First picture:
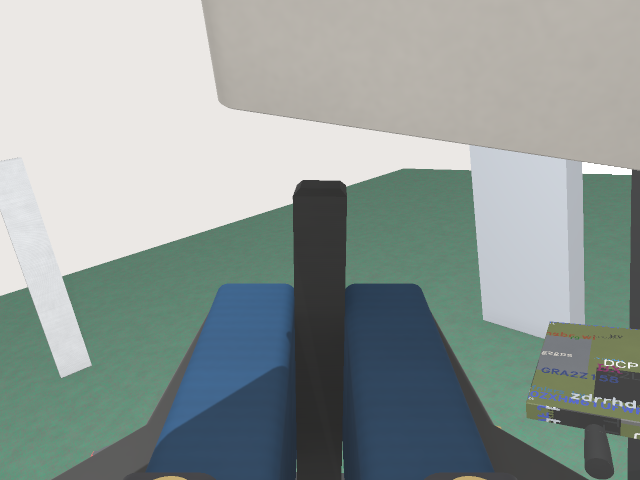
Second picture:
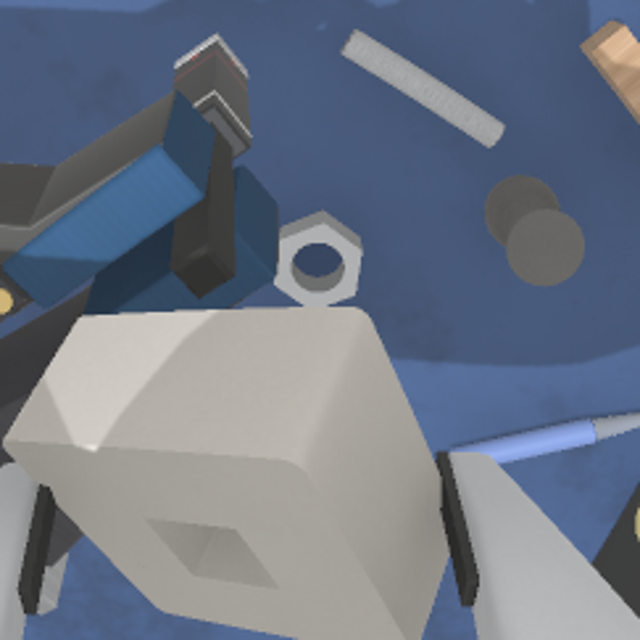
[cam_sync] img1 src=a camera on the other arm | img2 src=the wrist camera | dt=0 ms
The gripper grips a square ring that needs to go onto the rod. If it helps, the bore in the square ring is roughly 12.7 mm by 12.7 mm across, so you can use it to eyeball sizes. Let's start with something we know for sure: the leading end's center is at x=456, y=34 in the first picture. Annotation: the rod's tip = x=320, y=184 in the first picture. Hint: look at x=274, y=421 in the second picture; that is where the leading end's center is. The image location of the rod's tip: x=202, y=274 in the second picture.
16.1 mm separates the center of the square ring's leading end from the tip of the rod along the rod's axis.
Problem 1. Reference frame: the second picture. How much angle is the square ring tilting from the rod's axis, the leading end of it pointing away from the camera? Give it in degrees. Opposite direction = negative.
-18
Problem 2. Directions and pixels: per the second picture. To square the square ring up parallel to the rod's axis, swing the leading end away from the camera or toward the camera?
away
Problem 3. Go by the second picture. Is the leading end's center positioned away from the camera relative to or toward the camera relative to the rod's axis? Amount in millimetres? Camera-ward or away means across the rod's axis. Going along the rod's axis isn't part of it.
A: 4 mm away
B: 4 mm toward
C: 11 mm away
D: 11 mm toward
C
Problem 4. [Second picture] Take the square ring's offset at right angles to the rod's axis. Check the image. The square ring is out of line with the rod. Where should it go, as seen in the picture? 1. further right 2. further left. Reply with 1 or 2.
2
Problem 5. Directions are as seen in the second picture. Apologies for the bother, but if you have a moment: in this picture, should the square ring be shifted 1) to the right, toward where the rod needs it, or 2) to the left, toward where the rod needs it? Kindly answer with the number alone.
2
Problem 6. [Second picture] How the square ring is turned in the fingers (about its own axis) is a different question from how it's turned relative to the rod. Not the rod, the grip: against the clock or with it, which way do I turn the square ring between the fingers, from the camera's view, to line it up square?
with
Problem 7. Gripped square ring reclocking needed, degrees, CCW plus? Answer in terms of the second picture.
-26°
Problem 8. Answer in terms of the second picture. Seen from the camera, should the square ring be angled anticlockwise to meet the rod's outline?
Yes
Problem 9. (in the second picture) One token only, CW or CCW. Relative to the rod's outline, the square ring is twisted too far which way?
CW
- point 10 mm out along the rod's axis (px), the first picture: x=320, y=94
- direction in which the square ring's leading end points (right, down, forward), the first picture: [0.00, 0.68, 0.74]
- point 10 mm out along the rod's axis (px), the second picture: x=200, y=316
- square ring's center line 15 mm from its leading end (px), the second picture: x=226, y=523
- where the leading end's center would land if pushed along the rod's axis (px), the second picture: x=269, y=347
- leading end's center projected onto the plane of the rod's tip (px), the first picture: x=444, y=184
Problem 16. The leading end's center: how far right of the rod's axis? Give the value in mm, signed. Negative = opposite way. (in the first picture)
14
